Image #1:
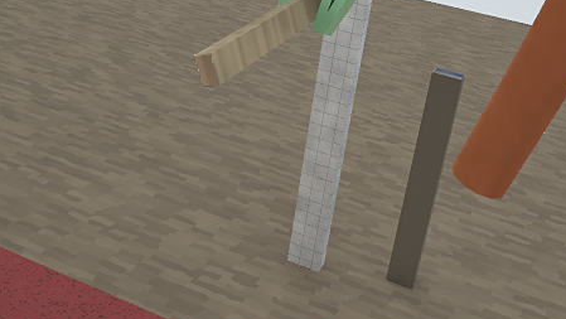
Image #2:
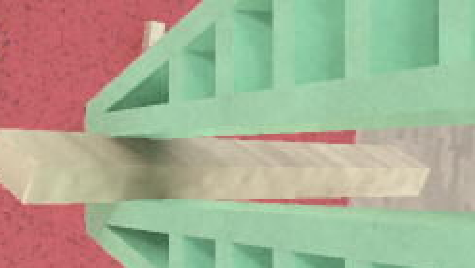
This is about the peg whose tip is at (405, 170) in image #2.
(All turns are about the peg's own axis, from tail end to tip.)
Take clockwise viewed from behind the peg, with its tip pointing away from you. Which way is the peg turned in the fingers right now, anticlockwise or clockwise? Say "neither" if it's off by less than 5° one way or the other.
clockwise

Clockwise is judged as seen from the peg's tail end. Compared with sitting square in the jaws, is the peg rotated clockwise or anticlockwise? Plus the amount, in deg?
clockwise, 29°

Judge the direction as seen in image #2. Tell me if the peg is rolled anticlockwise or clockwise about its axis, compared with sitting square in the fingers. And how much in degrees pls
clockwise, 29°

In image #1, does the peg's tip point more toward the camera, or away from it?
toward

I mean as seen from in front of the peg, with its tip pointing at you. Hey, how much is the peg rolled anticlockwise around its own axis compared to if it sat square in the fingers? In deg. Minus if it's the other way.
29
